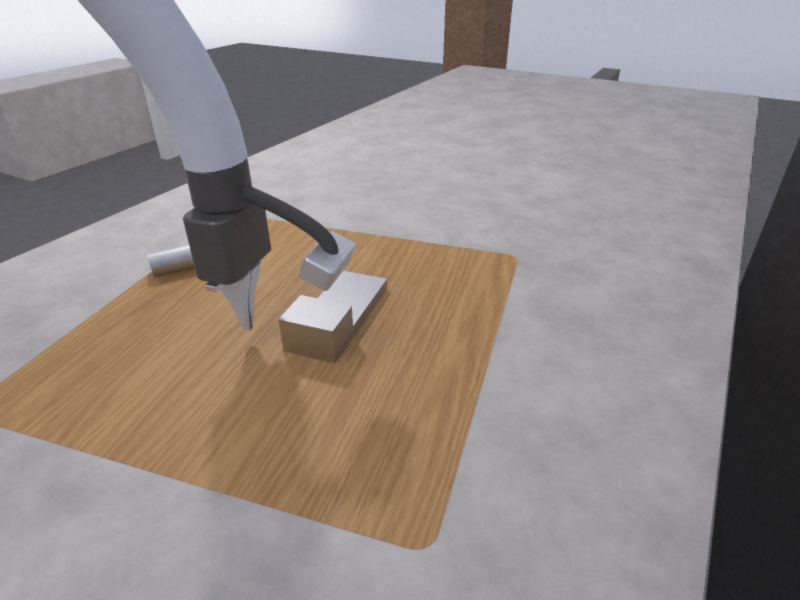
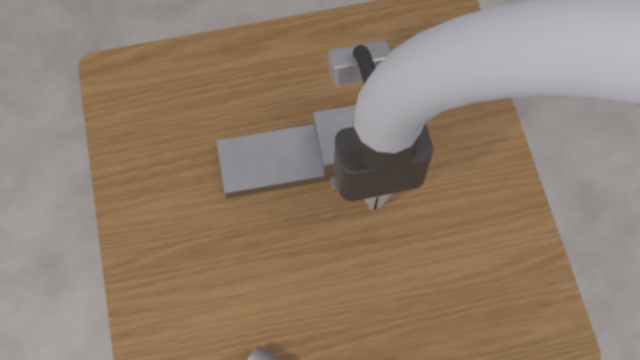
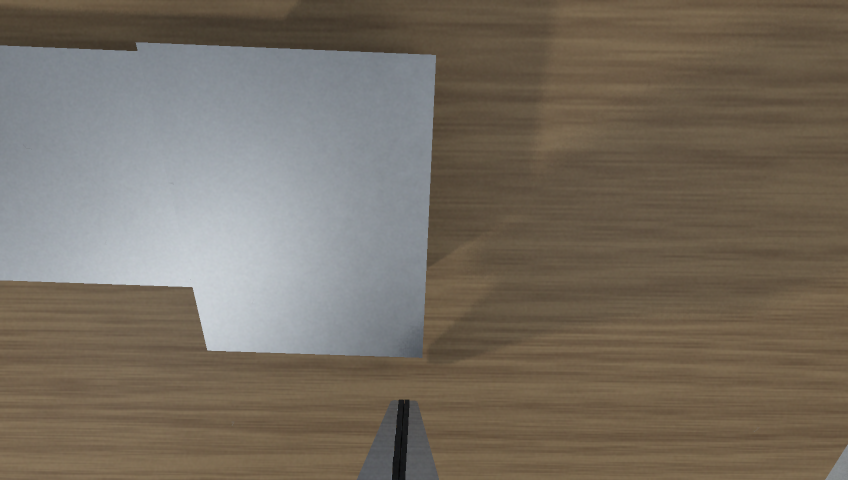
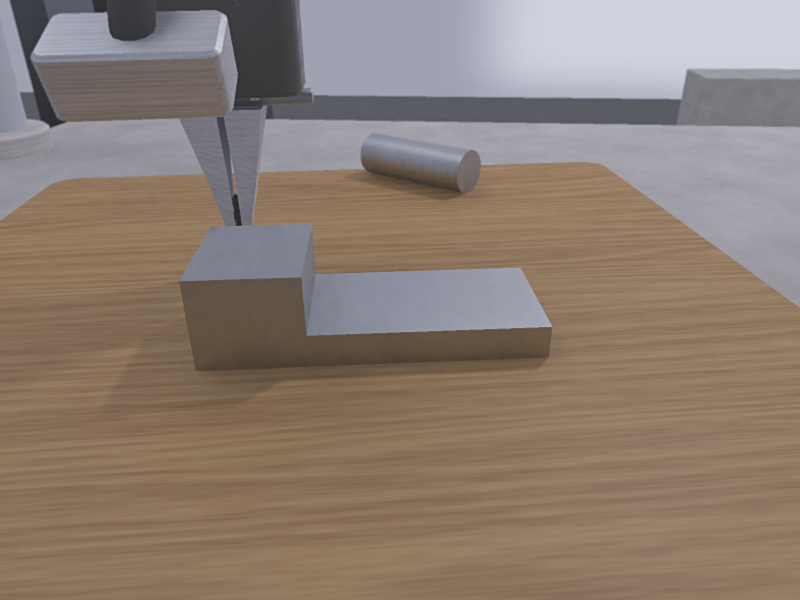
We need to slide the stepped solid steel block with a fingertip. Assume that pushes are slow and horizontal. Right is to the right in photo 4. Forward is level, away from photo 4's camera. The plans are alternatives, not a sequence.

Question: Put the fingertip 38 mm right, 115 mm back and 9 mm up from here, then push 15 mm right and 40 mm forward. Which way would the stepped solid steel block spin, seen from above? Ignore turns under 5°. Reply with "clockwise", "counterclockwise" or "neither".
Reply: neither

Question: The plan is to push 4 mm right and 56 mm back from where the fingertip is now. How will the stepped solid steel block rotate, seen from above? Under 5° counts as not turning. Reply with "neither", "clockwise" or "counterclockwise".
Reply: counterclockwise

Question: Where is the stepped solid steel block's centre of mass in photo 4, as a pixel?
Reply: (332, 301)

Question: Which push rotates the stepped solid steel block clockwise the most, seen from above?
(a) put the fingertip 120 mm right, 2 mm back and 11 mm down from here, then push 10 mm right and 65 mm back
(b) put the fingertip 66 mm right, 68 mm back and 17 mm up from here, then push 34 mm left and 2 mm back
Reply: (a)

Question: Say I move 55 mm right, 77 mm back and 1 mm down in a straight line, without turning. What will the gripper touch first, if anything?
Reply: The stepped solid steel block

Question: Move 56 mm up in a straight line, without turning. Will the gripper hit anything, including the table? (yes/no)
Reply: no

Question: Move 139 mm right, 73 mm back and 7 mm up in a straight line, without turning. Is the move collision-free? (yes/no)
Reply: yes

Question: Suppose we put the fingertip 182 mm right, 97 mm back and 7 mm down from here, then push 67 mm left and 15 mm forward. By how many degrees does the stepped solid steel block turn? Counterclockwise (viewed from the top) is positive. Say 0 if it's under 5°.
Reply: 0

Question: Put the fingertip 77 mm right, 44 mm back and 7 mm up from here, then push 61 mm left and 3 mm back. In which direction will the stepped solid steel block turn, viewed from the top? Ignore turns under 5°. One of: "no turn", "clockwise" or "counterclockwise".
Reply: counterclockwise
